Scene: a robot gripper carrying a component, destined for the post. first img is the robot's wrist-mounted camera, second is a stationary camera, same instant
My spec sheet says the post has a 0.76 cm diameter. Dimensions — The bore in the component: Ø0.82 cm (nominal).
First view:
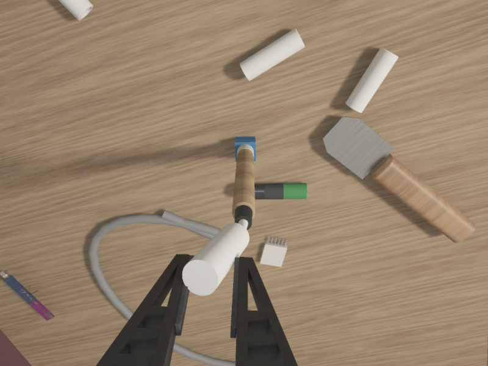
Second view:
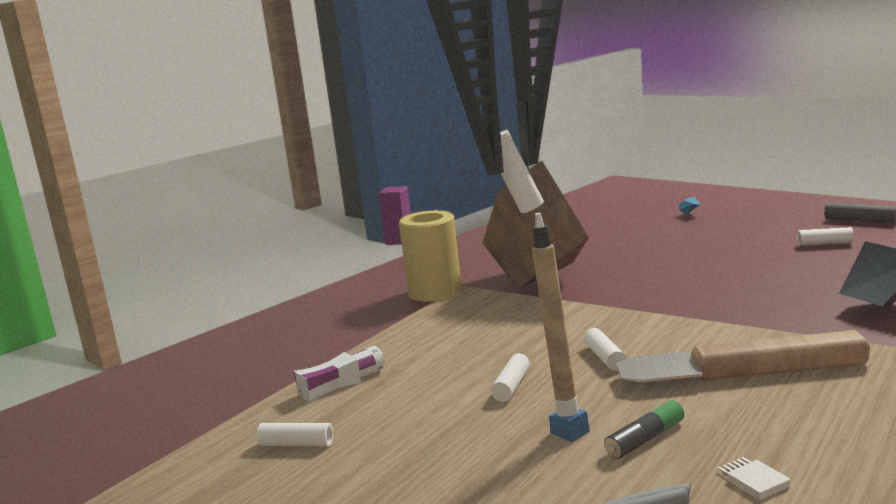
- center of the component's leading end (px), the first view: (235, 236)
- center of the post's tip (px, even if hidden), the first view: (242, 231)
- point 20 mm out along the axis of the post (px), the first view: (241, 261)
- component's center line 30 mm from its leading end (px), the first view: (206, 270)
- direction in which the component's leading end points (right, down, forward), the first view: [0.27, -0.21, 0.94]
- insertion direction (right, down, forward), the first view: [0.01, -0.39, 0.92]
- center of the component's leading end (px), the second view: (532, 207)
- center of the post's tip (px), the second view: (537, 213)
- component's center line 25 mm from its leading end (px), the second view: (506, 156)
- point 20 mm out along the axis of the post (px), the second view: (531, 168)
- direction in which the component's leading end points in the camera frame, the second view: [0.47, 0.86, 0.21]
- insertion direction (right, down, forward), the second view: [0.17, 0.96, 0.22]
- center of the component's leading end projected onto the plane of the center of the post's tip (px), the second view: (533, 215)
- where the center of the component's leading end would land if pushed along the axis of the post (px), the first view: (235, 231)

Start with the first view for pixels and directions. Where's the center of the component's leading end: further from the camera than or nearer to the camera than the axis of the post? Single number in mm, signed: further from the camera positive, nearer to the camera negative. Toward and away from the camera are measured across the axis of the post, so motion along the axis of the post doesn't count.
0

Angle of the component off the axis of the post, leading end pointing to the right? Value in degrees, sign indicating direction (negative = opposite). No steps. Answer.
15

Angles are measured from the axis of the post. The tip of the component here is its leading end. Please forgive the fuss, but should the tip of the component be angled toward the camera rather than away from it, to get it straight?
Yes

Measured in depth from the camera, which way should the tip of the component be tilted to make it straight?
Toward the camera

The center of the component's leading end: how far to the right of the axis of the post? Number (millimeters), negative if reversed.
-3

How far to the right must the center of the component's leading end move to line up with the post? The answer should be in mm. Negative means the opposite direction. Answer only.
3
